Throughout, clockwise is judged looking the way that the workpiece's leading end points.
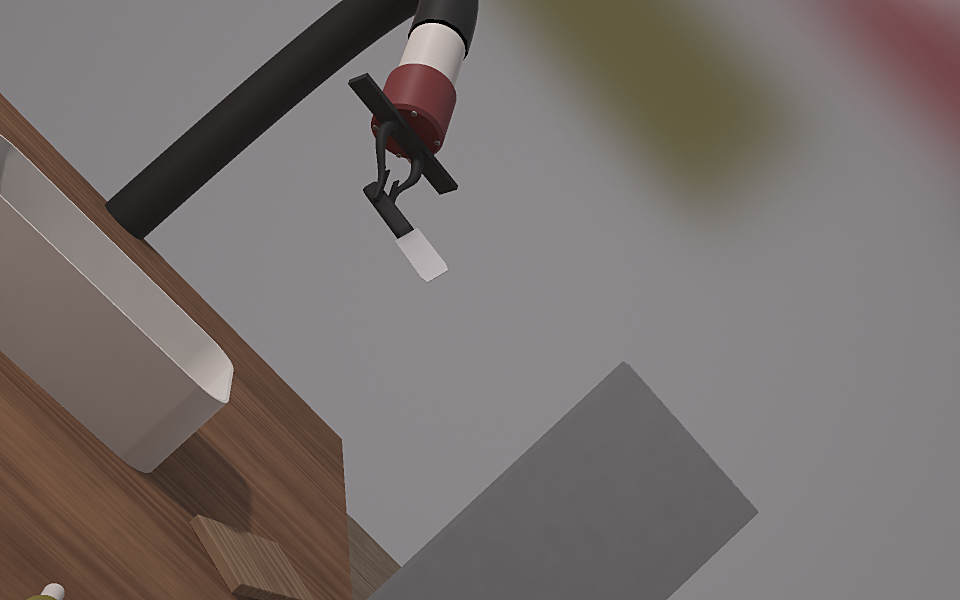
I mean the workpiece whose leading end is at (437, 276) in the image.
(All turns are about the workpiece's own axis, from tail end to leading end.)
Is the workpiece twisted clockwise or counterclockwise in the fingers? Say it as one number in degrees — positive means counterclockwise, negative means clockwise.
12
